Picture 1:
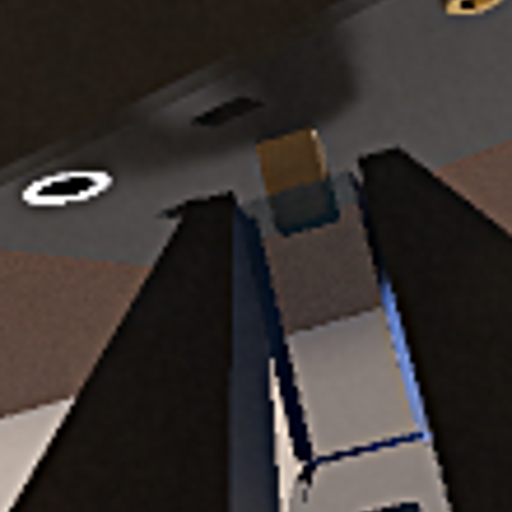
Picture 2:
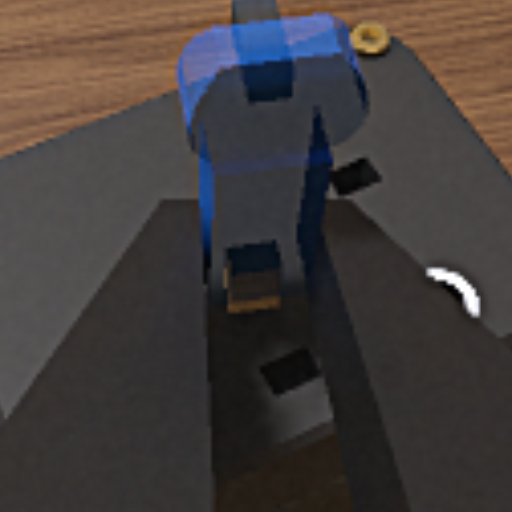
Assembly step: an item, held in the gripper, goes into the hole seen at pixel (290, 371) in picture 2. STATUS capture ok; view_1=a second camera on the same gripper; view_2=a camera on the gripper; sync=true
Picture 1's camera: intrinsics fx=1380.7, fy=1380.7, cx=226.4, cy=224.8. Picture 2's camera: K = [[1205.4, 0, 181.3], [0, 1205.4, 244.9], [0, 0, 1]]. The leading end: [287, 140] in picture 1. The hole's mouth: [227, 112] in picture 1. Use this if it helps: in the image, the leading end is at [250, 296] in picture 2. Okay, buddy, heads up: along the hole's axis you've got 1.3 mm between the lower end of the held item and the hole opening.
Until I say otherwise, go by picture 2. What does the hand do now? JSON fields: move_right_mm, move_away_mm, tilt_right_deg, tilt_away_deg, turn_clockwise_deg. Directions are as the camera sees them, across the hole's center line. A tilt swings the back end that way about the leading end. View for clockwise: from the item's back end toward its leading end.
{"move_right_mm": 5.8, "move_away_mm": -8.3, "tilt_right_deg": 0, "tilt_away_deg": 0, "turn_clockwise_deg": -18}

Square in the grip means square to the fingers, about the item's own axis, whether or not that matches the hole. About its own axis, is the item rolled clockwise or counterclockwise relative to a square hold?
Counterclockwise

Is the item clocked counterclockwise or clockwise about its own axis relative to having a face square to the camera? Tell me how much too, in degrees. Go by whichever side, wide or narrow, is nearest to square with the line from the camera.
Counterclockwise, 16 degrees
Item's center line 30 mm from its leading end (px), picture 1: [361, 437]
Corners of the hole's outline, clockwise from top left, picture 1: [187, 121], [241, 95], [266, 103], [213, 127]
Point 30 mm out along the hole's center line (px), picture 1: [302, 427]
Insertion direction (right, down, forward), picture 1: [-0.22, -0.94, 0.26]
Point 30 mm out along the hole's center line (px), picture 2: [315, 231]
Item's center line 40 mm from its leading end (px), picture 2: [272, 78]
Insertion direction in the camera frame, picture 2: [0.00, 0.53, 0.85]
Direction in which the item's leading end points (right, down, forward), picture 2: [0.00, 0.53, 0.85]
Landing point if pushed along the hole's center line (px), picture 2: [249, 302]
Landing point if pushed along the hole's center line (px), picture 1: [284, 128]
